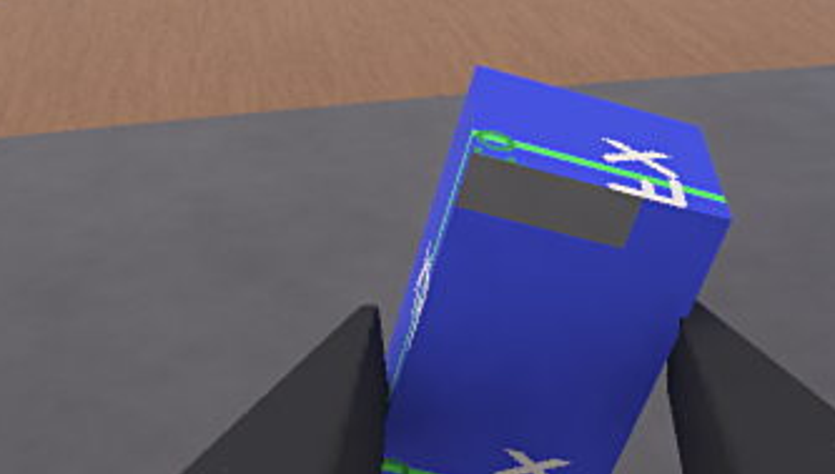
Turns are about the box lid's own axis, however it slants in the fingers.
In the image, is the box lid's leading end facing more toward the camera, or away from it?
Away
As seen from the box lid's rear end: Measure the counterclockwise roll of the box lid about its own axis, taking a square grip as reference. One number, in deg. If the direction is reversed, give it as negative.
-19.0
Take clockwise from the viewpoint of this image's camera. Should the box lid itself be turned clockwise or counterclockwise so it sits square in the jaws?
Counterclockwise
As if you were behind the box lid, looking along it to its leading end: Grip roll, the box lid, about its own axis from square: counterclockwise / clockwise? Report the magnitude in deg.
Clockwise, 19.0°
